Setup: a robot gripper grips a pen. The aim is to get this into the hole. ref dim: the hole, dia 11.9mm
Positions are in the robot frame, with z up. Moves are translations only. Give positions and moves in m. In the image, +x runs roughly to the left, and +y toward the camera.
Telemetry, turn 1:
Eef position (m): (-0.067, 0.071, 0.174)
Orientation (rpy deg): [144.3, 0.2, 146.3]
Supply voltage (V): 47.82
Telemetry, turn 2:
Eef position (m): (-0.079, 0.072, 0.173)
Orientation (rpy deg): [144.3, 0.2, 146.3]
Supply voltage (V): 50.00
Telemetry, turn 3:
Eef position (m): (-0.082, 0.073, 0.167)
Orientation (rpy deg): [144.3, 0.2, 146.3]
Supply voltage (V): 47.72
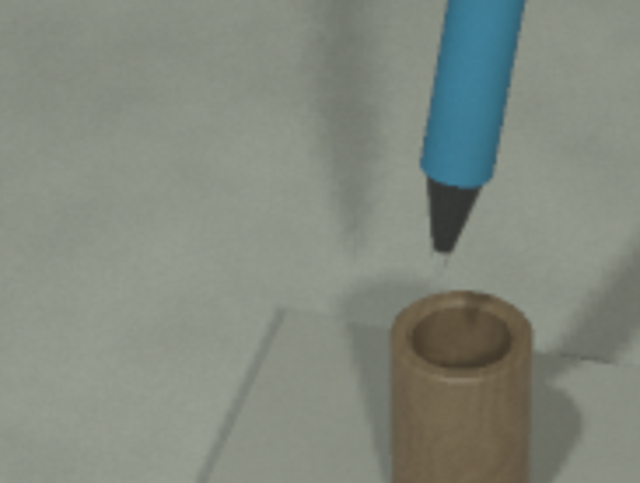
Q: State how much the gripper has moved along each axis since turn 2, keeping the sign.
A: (-0.003, 0.001, -0.006)
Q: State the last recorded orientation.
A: [144.3, 0.2, 146.3]
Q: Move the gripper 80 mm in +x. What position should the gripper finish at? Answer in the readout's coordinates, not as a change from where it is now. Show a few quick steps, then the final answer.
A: Now at (-0.082, 0.073, 0.167)
Move by (0.080, 0.000, 0.000)
x: -0.082 + 0.080 = -0.002
y: 0.073 + 0.000 = 0.073
z: 0.167 + 0.000 = 0.167
Answer: (-0.002, 0.073, 0.167)
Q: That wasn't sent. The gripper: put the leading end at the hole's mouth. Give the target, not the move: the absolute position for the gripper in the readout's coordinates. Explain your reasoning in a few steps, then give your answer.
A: Now at (-0.082, 0.073, 0.167)
Move by (-0.002, -0.003, -0.012)
x: -0.082 - 0.002 = -0.084
y: 0.073 - 0.003 = 0.070
z: 0.167 - 0.012 = 0.155
Answer: (-0.084, 0.070, 0.155)
